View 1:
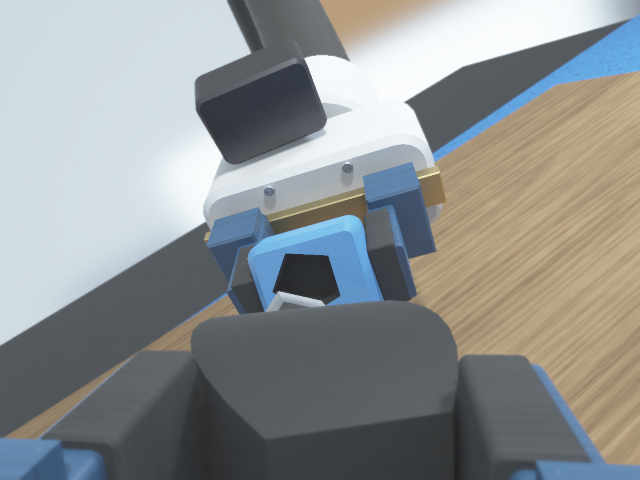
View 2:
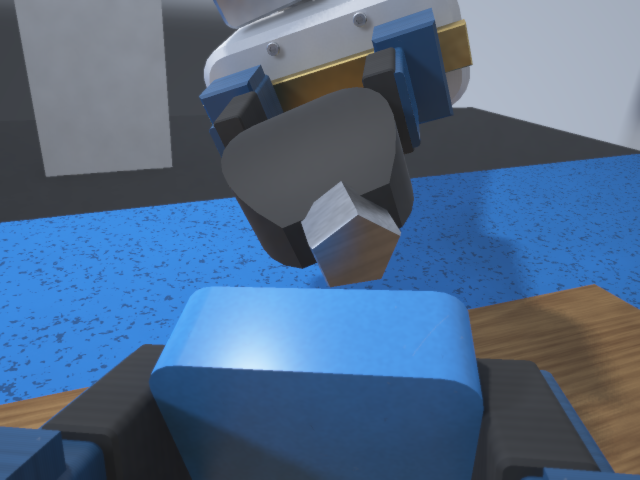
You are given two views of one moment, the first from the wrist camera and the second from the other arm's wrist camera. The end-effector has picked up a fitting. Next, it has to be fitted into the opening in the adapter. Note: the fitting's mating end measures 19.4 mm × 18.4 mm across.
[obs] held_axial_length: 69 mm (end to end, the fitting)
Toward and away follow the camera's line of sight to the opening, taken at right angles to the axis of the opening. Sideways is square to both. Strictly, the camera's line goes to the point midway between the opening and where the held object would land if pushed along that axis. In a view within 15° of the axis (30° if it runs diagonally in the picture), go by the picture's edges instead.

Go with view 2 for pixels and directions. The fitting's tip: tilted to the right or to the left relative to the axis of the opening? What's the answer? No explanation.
right

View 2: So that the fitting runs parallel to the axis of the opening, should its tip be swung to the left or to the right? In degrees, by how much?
20° left

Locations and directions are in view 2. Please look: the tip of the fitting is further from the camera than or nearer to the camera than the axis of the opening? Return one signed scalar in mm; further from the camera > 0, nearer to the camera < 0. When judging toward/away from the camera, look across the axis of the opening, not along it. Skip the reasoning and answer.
2.8

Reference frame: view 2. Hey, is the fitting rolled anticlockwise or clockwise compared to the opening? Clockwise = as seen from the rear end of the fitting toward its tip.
clockwise

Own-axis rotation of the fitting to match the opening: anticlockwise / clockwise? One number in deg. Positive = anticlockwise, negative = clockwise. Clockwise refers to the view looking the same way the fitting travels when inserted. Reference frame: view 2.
14

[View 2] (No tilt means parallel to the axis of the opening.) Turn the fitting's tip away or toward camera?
away

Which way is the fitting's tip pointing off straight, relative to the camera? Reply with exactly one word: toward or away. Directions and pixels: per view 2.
toward
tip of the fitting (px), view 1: [291, 324]
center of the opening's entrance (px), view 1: [306, 283]
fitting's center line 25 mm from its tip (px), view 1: [307, 355]
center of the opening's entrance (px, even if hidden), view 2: [343, 355]
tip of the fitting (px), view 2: [356, 254]
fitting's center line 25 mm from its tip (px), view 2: [329, 194]
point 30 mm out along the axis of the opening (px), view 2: [356, 240]
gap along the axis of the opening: 29.0 mm
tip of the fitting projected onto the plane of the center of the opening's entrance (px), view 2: [344, 366]
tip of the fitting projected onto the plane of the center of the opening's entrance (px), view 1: [308, 291]

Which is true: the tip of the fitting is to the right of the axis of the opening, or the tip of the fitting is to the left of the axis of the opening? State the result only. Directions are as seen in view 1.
right

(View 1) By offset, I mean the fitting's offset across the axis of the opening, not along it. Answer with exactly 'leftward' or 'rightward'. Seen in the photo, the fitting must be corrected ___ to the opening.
leftward
